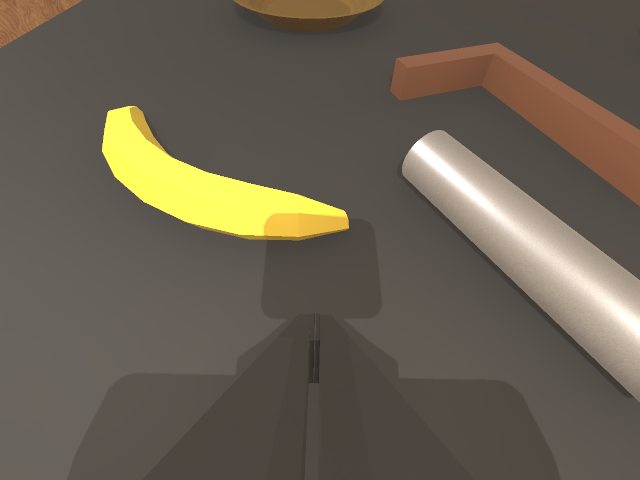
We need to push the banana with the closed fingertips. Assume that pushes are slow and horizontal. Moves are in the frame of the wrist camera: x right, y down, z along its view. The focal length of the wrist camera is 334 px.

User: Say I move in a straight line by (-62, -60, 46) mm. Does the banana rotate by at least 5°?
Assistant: Yes

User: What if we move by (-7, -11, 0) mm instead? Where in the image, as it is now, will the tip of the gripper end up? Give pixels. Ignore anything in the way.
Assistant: (296, 303)

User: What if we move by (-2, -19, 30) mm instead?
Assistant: (311, 273)
